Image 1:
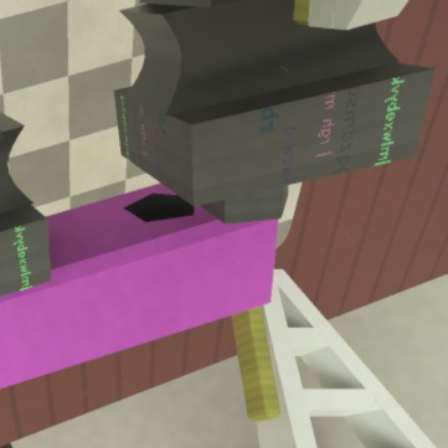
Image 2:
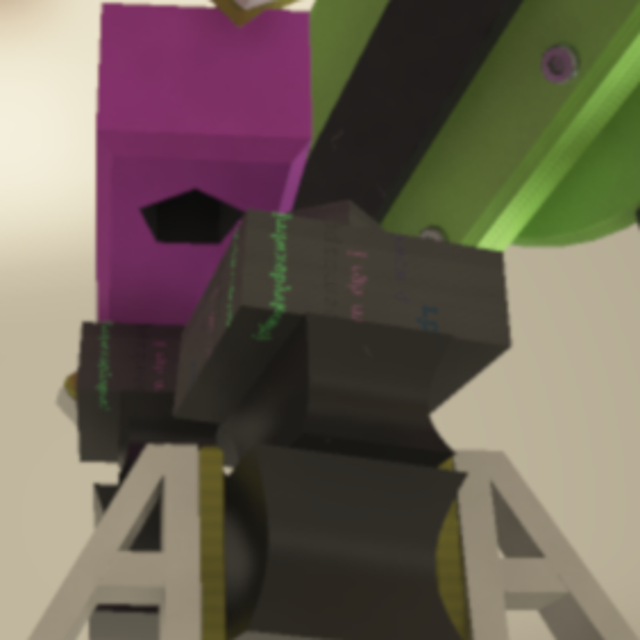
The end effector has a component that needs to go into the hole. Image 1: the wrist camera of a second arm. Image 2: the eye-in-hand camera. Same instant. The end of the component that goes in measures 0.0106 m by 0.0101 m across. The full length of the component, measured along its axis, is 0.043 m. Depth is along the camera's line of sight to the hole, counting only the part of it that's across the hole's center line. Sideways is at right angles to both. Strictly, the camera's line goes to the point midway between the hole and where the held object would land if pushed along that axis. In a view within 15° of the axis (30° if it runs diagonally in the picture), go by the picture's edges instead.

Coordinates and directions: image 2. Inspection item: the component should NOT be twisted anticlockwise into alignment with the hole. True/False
False
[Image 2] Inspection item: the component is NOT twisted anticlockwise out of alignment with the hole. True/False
True
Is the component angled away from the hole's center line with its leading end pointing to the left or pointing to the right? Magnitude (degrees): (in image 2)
right, 2°
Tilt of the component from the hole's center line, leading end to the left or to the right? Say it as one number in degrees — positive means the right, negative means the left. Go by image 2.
2
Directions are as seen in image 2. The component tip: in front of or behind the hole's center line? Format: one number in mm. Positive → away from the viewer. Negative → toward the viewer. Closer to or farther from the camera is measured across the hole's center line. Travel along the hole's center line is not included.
-2.2
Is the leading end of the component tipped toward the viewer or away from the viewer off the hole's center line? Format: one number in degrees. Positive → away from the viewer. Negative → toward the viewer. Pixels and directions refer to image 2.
0
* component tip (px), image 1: (245, 209)
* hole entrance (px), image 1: (161, 206)
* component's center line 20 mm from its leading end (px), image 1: (251, 51)
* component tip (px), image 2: (329, 229)
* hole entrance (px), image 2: (191, 220)
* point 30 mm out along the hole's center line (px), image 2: (186, 499)
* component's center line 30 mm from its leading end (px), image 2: (323, 522)
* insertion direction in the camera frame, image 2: [0.03, -0.96, 0.29]
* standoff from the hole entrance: 3.1 mm
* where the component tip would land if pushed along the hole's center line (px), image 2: (328, 202)
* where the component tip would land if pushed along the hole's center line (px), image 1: (244, 229)
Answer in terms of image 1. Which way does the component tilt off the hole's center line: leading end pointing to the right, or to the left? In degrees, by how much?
right, 1°
